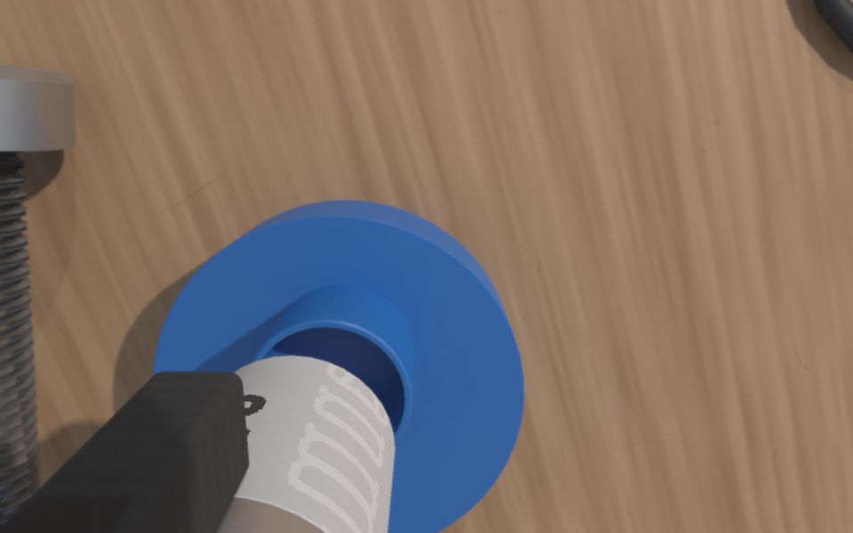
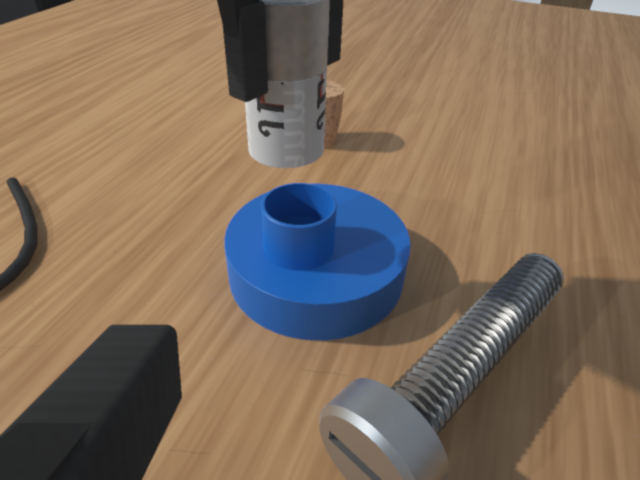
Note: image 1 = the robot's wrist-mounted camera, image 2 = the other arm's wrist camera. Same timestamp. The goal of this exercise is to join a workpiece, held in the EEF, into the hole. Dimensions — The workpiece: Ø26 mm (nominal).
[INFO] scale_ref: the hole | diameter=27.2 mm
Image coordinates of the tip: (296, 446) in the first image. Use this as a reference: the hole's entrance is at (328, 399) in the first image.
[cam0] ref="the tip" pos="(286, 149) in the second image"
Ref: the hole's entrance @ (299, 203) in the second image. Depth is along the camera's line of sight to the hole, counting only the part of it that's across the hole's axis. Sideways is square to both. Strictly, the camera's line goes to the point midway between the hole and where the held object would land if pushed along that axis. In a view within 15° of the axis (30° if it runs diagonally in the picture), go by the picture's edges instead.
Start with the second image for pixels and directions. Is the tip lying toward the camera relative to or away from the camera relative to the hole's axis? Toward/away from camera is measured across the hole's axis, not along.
Toward
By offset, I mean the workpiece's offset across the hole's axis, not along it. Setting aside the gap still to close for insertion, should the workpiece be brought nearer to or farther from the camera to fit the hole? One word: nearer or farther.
farther
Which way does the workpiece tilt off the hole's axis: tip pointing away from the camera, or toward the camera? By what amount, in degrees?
0 degrees
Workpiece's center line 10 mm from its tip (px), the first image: (279, 491)
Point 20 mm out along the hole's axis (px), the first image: (307, 462)
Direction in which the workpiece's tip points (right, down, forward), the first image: [0.00, -0.25, 0.97]
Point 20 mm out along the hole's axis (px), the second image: (299, 158)
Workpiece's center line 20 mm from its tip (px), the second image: (285, 93)
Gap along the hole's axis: 26.9 mm
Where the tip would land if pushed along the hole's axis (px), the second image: (287, 211)
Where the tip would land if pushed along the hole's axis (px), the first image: (327, 364)
